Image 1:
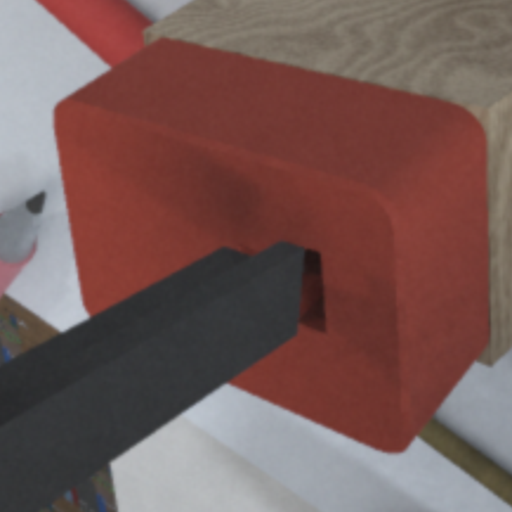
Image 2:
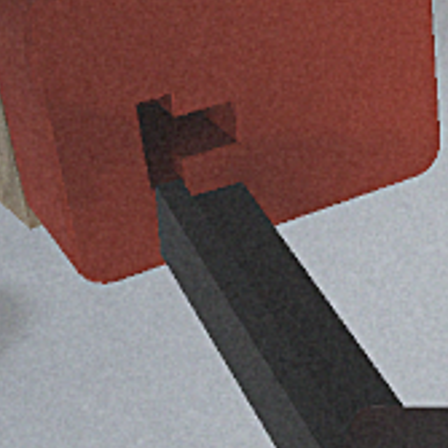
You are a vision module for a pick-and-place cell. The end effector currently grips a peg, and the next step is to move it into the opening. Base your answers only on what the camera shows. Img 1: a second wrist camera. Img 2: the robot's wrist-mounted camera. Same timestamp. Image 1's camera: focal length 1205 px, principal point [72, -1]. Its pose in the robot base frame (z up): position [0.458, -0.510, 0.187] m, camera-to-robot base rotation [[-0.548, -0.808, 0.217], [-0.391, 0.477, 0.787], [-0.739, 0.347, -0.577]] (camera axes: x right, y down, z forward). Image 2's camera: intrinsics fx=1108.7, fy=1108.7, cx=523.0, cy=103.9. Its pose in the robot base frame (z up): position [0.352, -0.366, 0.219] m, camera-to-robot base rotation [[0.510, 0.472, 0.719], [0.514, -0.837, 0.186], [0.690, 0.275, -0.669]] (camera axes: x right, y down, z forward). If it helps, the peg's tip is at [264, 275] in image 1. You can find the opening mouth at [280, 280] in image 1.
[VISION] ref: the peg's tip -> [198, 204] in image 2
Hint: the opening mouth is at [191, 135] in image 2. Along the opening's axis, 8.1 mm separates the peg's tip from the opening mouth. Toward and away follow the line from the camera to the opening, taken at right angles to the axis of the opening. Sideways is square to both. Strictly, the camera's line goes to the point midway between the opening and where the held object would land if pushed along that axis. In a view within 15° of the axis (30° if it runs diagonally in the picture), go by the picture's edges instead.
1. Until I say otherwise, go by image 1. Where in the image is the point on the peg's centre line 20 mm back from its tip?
[178, 325]
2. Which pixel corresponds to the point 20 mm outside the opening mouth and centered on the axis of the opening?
[199, 357]
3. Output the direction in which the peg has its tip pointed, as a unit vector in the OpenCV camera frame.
[0.65, -0.14, 0.74]
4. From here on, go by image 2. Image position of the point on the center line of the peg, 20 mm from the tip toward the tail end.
[257, 292]
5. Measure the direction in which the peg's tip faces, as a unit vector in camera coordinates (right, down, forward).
[-0.57, -0.52, 0.63]
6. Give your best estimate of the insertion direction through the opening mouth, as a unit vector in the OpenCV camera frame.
[-0.60, -0.31, 0.74]
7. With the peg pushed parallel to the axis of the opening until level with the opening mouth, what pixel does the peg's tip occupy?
[177, 184]
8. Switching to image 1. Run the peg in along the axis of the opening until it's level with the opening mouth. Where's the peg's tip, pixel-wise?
[295, 245]
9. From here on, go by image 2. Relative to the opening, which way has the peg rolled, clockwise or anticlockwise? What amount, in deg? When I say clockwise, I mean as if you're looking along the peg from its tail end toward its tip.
1° clockwise
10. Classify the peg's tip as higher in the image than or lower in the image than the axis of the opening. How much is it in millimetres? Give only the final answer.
7 mm lower
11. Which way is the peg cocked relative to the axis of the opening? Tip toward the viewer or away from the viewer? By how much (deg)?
11° toward
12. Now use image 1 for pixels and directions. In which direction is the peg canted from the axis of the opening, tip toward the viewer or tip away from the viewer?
Away
